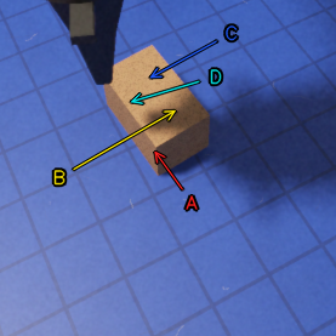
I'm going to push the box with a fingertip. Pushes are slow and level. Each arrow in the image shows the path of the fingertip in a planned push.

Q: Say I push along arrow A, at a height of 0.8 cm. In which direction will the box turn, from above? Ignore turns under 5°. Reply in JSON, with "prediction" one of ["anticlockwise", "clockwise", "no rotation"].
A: {"prediction": "clockwise"}
